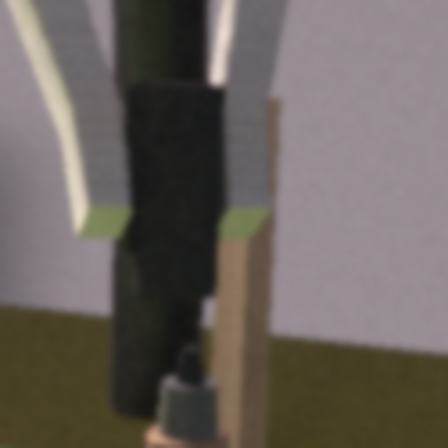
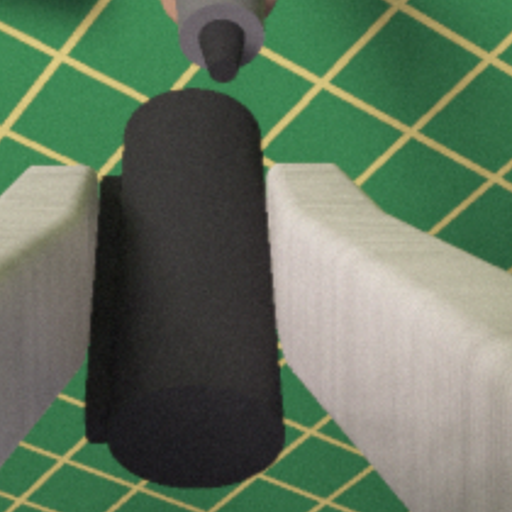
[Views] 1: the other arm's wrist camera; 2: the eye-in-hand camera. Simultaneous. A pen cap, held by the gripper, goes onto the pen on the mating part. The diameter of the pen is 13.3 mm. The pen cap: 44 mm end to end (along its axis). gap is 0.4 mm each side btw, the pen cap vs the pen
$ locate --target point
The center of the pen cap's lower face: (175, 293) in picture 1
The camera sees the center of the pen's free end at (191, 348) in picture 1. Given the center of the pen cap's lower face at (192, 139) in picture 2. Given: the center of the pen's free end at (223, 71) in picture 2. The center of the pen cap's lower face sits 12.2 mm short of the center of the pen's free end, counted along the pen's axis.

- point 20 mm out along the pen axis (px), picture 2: (228, 173)
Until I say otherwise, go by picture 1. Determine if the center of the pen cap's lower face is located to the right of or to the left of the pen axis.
left
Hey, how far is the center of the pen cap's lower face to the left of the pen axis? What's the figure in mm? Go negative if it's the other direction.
3.9
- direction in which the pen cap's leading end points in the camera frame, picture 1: [-0.04, 0.98, 0.18]
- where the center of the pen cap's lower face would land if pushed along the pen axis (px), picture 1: (173, 350)
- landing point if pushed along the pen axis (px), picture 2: (191, 79)
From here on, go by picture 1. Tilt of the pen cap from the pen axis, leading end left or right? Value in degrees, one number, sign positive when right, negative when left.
0
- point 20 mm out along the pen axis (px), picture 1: (195, 255)
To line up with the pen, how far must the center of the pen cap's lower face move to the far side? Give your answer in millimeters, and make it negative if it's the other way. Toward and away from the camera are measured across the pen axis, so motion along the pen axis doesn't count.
2.3
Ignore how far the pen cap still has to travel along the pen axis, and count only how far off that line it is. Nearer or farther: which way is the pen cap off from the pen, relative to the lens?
Nearer
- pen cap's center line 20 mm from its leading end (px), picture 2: (193, 257)
